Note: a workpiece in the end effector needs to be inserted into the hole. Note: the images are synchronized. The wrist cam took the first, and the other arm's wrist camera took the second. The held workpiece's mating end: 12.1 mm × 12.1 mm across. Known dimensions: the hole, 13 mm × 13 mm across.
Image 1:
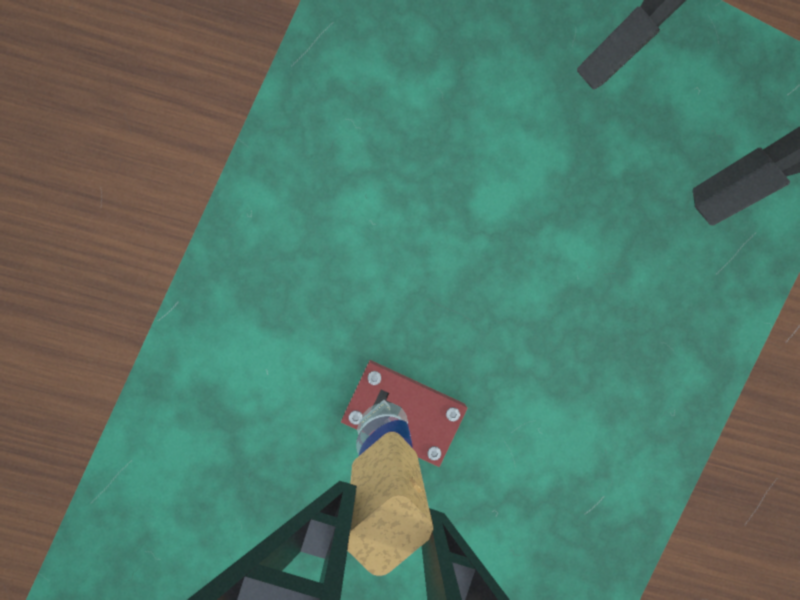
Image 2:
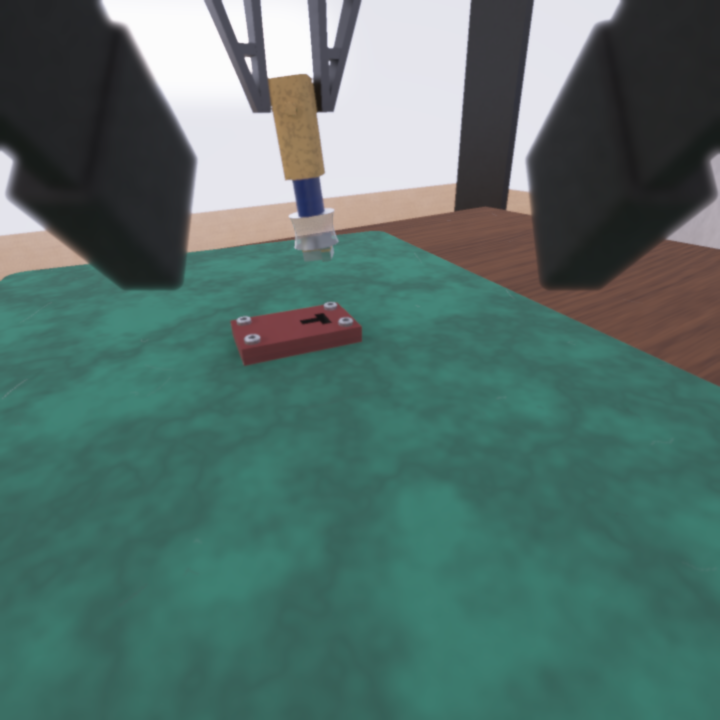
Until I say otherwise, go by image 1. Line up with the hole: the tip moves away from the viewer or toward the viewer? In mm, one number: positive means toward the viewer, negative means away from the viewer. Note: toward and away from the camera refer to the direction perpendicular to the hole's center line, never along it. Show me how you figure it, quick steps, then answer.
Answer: Image 1: tip at (382, 419), hole at (387, 406)
Image 2: tip at (318, 258), hole at (314, 320)
Let g be the gap along the axis, d the offset away from image 1's camera, and s the offset to the right in image 1
s ≈ -2.0 mm
In image 1 it looks 4.9 mm out along the axis: 0.3 g + 0.96 d + 0.02 s = 4.9
In image 2 it looks 25.8 mm out along the axis: 0.92 g + 0.31 d - 0.25 s = 25.8
Solving: g = 28.8 mm, d = -3.9 mm
So: -3.9
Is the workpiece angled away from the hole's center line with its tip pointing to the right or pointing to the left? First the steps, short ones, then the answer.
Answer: Tip at (382, 419)
50 mm back along its center line: (386, 495)
If it were straight, that would be at (379, 479)
The difference has a component of 7.5 px to the right
At about 3.56 px/mm, that's 7.5 / 3.56 = 2.1 mm
Its tail end leans asin(2.1 / 50) = 2° that way, so its tip points to the left
So: Left
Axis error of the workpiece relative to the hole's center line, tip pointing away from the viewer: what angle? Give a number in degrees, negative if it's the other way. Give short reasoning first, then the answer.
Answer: Tip at (382, 419)
50 mm back along its center line: (386, 495)
If it were straight, that would be at (379, 479)
The difference has a component of 16.1 px away from the viewer
At about 3.5 px/mm, that's 16.1 / 3.5 = 4.6 mm
Its tail end leans asin(4.6 / 50) = 5° that way, so its tip points toward the viewer
So: -5
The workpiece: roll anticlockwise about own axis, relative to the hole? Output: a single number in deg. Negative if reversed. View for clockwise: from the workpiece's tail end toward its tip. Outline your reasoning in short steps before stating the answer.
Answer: Across its tip, its midline runs from (371, 428) to (393, 410)
Matched to the hole, that would run from (376, 431) to (388, 406)
So it's rolled about 24° clockwise
So: -24
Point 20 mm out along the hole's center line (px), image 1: (387, 420)
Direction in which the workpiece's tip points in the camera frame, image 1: [-0.07, -0.13, 0.99]
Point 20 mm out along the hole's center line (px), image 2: (311, 278)
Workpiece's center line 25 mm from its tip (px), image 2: (309, 197)
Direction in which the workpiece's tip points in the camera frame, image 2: [0.12, 0.89, 0.44]
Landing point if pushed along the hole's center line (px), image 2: (323, 320)
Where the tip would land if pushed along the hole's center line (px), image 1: (383, 399)
